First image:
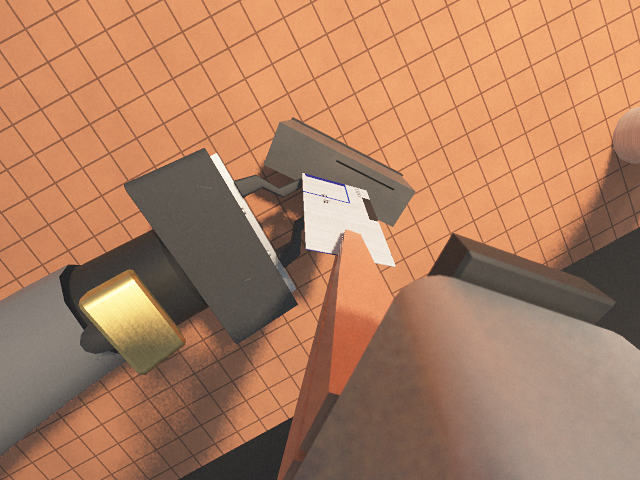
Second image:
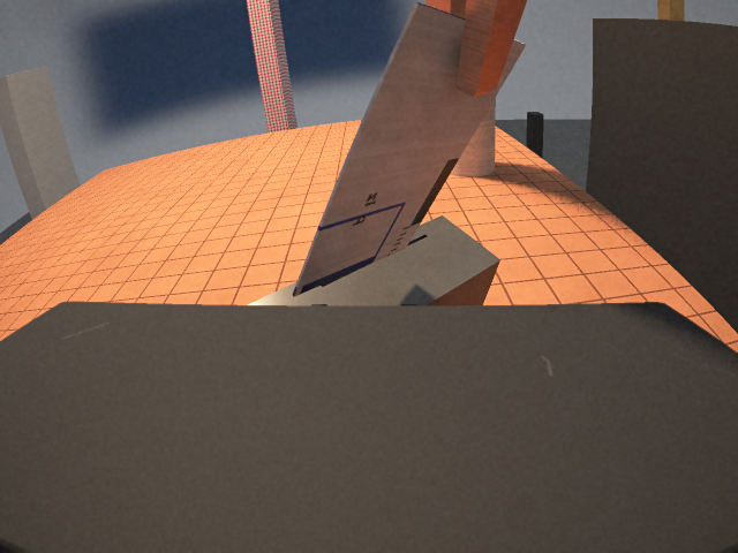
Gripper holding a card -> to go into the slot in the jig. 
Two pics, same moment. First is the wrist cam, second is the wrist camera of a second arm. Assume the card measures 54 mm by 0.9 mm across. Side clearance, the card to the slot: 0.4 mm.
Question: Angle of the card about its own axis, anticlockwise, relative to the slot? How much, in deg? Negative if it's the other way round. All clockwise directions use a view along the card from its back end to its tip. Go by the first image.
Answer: 7

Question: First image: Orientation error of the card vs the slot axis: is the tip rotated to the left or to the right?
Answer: left

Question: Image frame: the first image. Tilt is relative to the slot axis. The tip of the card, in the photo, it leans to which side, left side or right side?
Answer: left

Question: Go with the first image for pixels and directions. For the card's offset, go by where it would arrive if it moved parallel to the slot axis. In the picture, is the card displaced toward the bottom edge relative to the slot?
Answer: Yes

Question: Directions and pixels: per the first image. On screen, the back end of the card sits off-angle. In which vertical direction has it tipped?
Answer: Down

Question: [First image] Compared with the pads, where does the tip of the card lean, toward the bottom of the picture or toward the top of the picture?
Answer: up
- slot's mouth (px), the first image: (365, 175)
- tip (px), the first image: (335, 182)
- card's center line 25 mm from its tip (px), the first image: (339, 199)
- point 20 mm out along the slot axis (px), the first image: (367, 181)
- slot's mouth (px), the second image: (378, 258)
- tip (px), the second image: (355, 269)
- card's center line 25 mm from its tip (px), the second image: (384, 213)
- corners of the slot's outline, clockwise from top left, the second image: (321, 283), (424, 234), (426, 236), (323, 286)
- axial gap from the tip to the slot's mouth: 16.0 mm
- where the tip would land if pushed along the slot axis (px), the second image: (353, 300)
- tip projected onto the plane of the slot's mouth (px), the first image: (335, 177)
